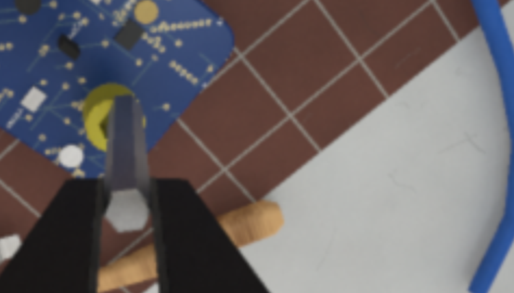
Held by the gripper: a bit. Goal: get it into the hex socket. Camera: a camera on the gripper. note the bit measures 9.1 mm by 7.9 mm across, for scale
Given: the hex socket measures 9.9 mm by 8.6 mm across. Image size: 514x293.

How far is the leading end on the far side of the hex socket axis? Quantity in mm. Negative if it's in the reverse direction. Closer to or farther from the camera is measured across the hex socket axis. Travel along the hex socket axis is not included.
-6.2
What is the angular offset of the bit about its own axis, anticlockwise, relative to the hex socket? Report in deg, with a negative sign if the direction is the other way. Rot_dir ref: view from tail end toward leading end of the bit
+17
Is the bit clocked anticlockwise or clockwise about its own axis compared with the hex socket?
anticlockwise
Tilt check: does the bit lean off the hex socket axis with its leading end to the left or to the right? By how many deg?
right, 5 degrees
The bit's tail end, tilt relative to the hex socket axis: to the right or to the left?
left
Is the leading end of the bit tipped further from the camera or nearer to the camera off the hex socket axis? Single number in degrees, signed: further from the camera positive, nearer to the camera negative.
+8
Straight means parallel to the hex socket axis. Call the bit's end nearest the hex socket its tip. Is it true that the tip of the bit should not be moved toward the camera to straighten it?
No
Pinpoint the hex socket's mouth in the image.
(115, 126)
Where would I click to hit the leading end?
(125, 108)
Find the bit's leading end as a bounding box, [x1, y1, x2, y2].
[111, 95, 139, 121]
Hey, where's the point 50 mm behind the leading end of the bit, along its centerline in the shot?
(126, 172)
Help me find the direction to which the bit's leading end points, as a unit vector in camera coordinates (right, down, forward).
[0.00, -0.34, 0.94]
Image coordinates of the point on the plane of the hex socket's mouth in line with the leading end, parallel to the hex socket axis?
(123, 101)
